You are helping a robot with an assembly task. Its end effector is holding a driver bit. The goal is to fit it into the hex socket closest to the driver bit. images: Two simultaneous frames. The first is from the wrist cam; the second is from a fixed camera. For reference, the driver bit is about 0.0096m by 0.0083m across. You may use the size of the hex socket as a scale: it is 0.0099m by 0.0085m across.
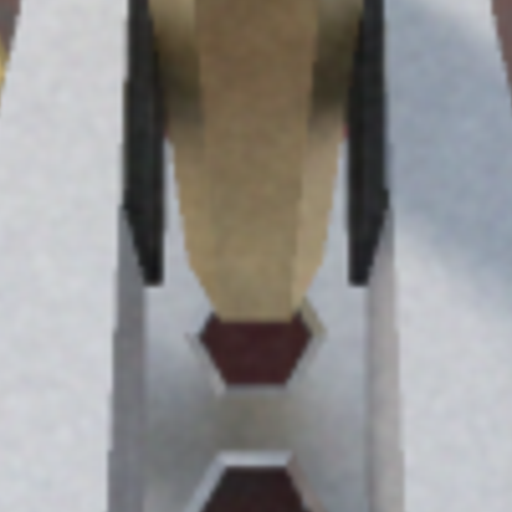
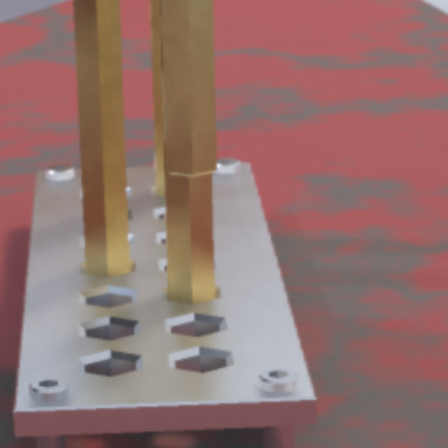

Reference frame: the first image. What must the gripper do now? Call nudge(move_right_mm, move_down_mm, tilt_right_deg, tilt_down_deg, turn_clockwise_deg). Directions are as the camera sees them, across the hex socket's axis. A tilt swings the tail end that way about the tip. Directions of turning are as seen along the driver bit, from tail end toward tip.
nudge(0.0, 0.0, 0, 0, 0)
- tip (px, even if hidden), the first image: [255, 263]
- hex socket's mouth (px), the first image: [255, 333]
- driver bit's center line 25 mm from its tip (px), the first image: [255, 173]
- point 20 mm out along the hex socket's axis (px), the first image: [255, 285]
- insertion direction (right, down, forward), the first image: [0.00, 0.39, 0.92]
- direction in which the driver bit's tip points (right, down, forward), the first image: [0.00, 0.39, 0.92]
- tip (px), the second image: [191, 170]
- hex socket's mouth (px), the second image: [195, 324]
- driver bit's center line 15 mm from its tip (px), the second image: [189, 82]
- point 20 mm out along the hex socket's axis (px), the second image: [192, 213]
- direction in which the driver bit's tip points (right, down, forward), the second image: [0.04, 0.94, 0.33]
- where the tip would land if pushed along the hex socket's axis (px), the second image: [195, 324]
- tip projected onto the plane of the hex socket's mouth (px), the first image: [255, 333]
